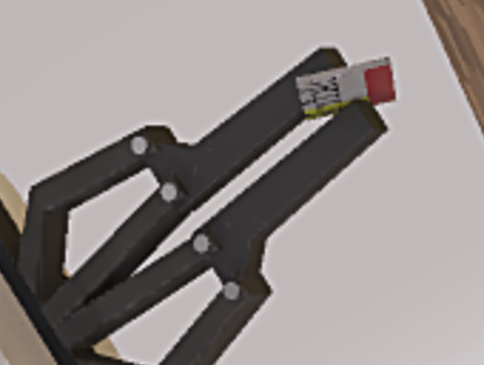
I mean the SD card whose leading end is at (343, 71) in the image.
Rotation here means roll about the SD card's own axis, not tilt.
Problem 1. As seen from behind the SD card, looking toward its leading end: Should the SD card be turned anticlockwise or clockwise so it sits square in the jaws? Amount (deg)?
20 degrees clockwise
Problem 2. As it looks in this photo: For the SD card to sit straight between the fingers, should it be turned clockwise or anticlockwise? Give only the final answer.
Anticlockwise
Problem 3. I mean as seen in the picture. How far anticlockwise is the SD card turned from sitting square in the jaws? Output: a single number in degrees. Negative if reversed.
-20
